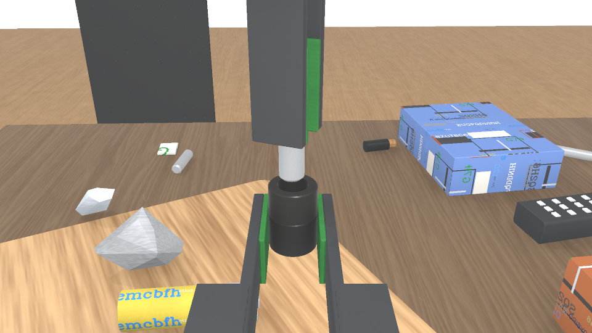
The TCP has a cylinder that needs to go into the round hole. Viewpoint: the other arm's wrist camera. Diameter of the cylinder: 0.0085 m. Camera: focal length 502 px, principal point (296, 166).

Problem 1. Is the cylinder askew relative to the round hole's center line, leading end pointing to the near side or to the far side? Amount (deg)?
0°
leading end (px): (291, 177)
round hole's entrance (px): (292, 184)
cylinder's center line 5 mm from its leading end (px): (291, 164)
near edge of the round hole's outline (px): (292, 192)
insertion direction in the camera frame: [0.00, 0.89, 0.45]
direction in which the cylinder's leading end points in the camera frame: [0.00, 0.89, 0.46]
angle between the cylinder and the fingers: 0°
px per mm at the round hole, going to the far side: 1.4
